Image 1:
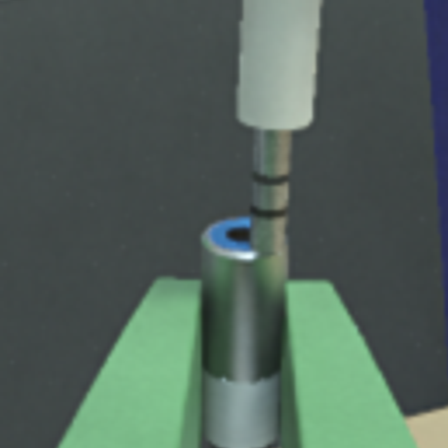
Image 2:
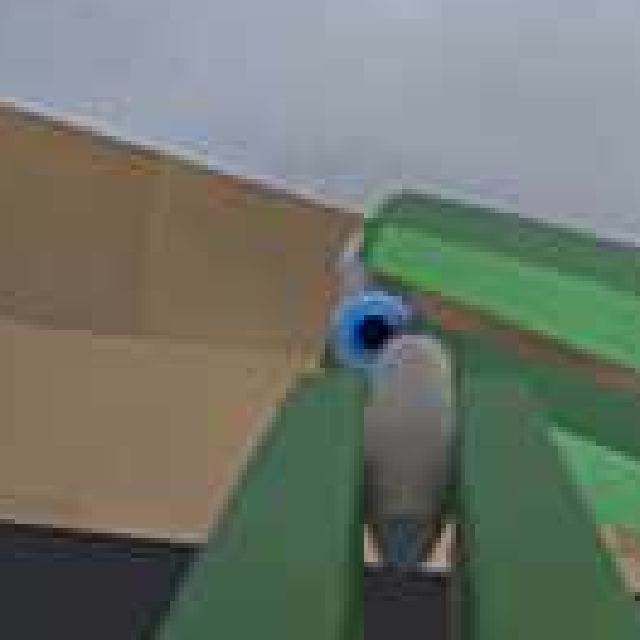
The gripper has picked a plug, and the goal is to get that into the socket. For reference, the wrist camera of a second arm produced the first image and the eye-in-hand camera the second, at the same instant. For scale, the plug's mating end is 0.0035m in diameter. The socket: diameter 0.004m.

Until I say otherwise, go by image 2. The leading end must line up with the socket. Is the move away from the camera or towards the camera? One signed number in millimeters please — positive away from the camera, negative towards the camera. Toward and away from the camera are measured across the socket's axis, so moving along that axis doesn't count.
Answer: 1.1
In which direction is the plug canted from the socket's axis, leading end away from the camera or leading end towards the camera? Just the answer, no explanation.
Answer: Away
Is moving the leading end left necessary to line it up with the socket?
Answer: Yes
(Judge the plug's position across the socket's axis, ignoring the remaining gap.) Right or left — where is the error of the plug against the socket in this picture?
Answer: Right
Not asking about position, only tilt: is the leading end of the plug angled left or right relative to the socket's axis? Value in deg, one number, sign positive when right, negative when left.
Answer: 1
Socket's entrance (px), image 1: (244, 235)
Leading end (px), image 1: (266, 251)
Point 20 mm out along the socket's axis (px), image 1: (249, 46)
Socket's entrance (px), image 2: (373, 333)
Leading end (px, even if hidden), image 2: (416, 325)
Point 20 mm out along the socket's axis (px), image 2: (367, 406)
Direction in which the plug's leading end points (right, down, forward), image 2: [-0.09, -0.38, 0.92]
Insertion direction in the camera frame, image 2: [-0.10, -0.41, 0.91]
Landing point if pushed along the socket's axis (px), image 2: (416, 324)
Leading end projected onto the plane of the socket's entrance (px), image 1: (266, 252)
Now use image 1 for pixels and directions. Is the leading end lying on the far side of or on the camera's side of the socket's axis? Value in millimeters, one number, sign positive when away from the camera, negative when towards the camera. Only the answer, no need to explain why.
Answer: -3.8
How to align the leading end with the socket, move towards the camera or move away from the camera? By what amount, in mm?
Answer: Away, 3.8 mm
